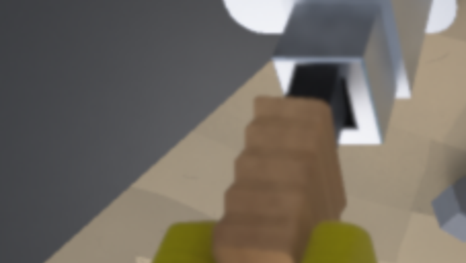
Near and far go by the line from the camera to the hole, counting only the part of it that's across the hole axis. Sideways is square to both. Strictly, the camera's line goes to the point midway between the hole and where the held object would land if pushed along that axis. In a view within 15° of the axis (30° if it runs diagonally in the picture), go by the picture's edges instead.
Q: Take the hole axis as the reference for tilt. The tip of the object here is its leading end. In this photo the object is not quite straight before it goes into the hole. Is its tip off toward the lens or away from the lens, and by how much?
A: Toward the lens, 7°

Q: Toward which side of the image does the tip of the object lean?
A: Left

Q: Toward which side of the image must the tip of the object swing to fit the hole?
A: Right

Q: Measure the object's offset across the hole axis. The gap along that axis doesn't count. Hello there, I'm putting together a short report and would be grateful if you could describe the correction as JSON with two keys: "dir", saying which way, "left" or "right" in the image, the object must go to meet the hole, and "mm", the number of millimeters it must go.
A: {"dir": "right", "mm": 2.0}

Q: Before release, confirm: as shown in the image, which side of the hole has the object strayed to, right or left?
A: Left

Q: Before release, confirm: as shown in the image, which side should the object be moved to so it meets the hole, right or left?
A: Right

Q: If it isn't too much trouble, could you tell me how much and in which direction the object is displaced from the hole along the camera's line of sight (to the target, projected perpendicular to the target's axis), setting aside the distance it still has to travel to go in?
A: 3.7 mm toward the camera

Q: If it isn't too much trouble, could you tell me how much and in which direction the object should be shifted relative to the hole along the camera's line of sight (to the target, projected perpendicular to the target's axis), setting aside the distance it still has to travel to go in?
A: 3.7 mm away from the camera

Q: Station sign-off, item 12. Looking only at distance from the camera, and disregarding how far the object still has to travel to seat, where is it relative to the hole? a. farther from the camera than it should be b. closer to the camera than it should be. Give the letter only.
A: b

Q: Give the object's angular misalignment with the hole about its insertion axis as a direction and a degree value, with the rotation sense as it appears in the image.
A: clockwise 7 deg

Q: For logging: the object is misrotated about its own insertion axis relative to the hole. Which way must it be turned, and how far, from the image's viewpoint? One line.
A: counterclockwise 7 degrees

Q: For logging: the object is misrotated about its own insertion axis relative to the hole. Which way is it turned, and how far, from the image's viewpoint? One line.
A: clockwise 7 degrees
